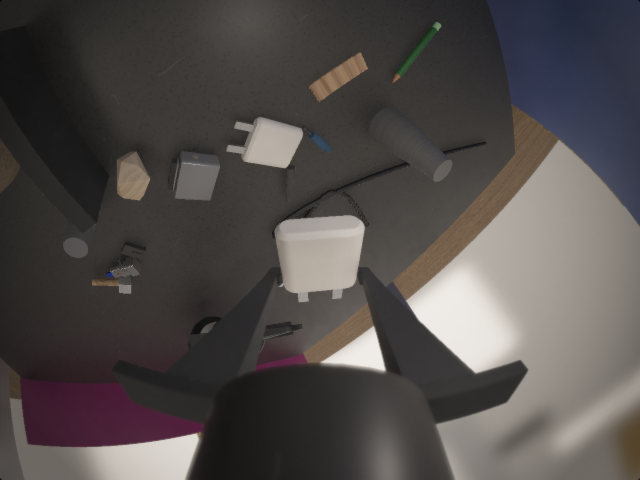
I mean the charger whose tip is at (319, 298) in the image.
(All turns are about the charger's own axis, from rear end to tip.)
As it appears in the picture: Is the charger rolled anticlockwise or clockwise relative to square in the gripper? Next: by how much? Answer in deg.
Anticlockwise, 7 degrees
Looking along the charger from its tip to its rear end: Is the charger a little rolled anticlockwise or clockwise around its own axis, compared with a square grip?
Clockwise
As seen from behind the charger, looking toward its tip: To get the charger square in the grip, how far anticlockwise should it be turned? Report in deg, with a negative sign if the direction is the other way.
-7
